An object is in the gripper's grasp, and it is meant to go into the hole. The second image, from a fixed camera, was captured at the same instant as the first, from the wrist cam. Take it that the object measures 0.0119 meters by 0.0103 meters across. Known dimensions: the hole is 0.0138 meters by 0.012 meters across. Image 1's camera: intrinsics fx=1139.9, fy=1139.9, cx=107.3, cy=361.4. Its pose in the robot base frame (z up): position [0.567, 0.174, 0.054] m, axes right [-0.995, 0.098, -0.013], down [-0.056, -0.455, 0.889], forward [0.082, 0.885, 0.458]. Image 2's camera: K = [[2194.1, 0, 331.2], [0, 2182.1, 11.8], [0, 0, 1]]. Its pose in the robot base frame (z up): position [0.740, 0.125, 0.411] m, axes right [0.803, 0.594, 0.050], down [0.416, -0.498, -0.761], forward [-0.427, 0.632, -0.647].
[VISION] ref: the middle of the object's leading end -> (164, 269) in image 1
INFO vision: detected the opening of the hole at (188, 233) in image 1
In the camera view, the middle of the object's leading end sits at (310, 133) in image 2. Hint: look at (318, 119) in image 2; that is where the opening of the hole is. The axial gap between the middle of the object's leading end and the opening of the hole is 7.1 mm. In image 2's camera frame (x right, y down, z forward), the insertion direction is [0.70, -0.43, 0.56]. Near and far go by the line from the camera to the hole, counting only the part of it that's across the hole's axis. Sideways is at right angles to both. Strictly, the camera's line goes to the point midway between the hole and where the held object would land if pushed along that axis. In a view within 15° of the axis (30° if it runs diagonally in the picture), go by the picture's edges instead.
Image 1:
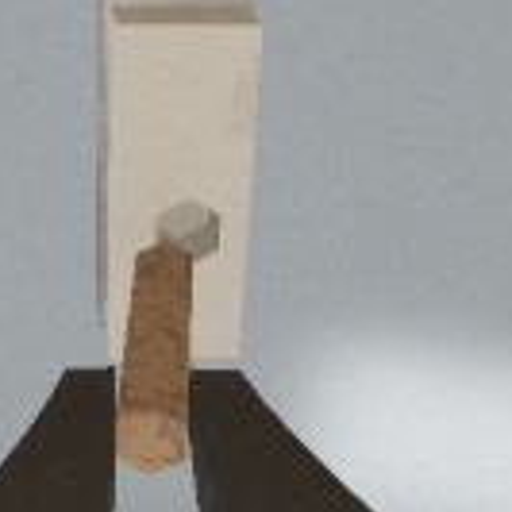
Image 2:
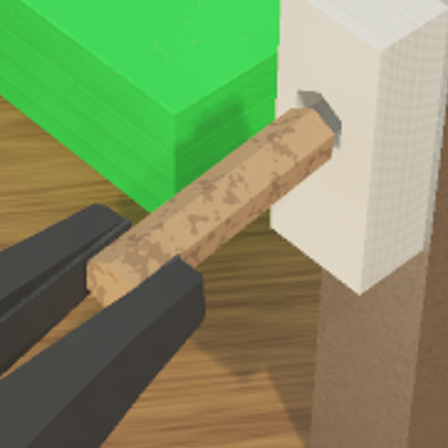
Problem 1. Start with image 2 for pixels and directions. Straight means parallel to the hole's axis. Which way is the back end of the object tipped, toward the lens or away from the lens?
Toward the lens
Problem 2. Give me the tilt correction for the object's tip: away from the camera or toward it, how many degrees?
Toward the camera, 7°
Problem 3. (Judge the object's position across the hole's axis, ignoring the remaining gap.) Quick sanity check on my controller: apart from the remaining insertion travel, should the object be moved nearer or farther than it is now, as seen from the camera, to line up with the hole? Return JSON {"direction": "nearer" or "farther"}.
{"direction": "farther"}
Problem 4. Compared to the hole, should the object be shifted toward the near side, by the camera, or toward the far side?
Toward the far side, 6.4 mm.
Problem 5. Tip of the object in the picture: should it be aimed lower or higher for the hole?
lower
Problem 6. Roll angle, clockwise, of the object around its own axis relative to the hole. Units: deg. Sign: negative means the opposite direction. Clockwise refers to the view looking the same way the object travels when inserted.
0
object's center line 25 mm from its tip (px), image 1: (158, 337)
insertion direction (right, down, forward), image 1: [-0.05, -0.46, 0.89]
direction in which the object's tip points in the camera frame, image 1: [0.08, -0.51, 0.86]
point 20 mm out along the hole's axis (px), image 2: (240, 169)
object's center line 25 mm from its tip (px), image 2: (223, 200)
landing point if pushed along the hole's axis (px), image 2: (338, 115)
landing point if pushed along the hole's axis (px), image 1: (160, 254)
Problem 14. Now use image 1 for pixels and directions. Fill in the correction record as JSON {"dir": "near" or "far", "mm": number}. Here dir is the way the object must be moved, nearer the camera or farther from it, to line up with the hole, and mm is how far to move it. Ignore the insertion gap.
{"dir": "near", "mm": 2.8}
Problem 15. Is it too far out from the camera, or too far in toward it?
Too far out from the camera, 2.8 mm.
